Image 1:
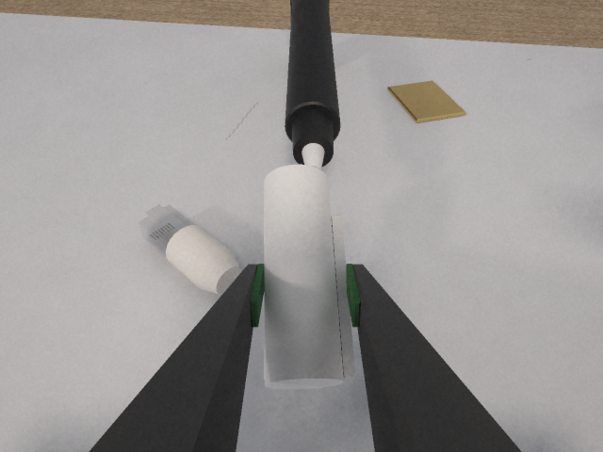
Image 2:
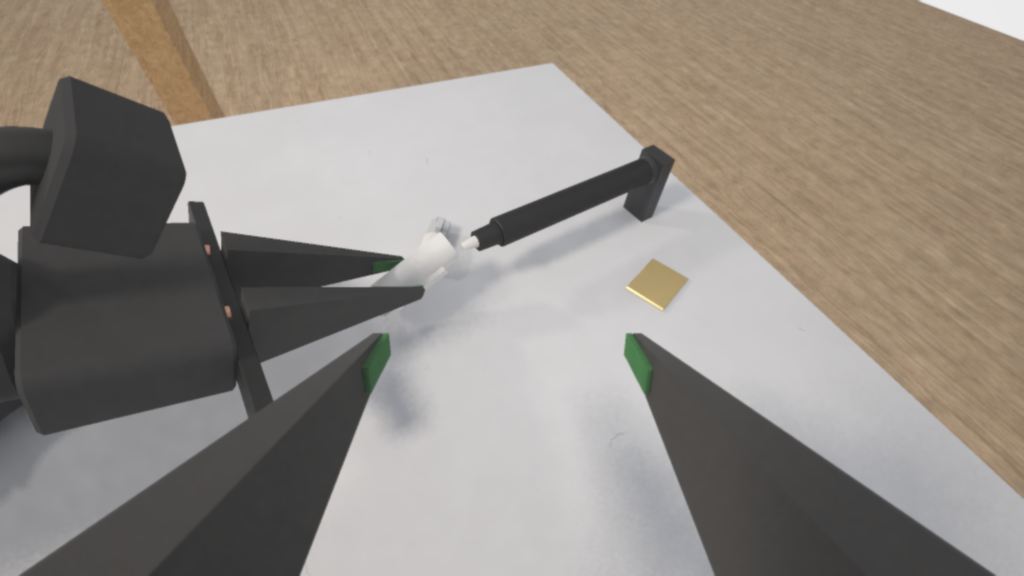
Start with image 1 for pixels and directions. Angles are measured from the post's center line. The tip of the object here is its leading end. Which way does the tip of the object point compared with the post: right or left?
Left

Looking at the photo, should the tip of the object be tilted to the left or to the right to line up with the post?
To the right.

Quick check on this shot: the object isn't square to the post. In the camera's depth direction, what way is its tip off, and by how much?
Toward the camera, 20°

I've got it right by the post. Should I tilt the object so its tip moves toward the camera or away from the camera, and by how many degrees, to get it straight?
Tip away from the camera, 20°

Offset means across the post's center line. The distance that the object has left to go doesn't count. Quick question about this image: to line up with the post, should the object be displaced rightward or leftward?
It should be displaced rightward.

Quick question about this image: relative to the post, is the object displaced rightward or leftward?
It's displaced leftward.

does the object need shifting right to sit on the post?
yes
